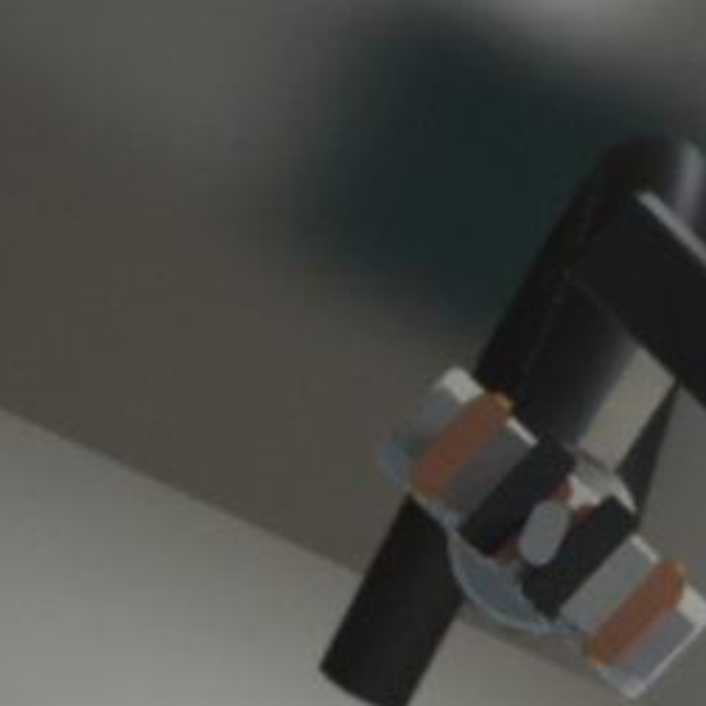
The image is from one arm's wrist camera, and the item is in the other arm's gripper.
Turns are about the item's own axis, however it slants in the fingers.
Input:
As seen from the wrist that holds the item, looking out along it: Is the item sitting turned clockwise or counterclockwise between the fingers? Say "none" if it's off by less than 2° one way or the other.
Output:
clockwise
